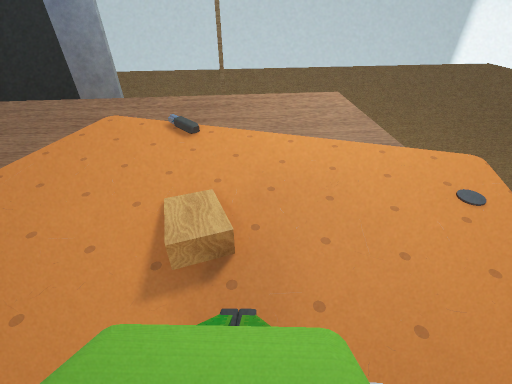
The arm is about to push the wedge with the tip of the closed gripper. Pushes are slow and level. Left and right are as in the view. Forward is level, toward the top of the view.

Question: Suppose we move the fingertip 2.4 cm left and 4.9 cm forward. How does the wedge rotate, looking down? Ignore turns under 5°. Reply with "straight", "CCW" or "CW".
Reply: straight

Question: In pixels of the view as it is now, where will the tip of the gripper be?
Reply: [204, 240]

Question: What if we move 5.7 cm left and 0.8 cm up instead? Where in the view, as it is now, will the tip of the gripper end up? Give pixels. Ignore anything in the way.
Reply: [113, 306]

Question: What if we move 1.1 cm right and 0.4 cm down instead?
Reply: [262, 320]
